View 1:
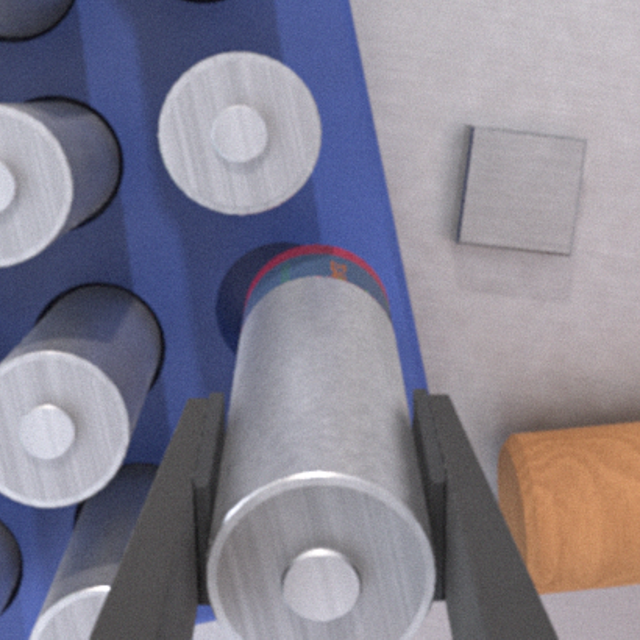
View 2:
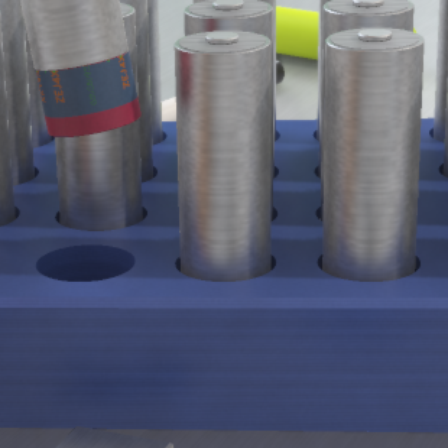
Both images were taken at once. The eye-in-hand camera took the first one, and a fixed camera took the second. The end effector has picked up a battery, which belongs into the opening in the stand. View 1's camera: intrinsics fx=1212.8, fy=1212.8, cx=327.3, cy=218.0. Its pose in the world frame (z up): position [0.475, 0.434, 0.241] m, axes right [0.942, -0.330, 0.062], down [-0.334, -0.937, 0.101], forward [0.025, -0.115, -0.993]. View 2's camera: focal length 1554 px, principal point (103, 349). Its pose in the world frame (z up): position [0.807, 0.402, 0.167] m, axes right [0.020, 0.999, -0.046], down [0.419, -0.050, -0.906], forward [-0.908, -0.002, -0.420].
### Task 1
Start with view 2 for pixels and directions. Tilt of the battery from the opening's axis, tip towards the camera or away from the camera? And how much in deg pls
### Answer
6° towards

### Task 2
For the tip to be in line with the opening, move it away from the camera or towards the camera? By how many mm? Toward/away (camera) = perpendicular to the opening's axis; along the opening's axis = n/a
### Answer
5.8 mm away

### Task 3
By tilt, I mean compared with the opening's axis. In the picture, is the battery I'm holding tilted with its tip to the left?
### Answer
No

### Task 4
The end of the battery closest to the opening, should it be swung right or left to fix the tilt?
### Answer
It should be swung left.
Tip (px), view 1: (317, 312)
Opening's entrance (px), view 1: (282, 308)
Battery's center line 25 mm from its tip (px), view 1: (318, 381)
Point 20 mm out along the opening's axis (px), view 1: (286, 330)
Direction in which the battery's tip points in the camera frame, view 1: [-0.01, -0.27, 0.96]
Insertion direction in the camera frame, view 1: [-0.06, -0.10, 0.99]
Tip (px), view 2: (94, 125)
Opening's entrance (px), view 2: (85, 262)
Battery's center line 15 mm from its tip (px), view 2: (81, 58)
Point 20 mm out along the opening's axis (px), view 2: (81, 181)
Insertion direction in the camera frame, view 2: [0.05, 0.91, 0.42]
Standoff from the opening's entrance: 34.8 mm
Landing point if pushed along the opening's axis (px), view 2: (102, 271)
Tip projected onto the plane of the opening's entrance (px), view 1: (306, 277)
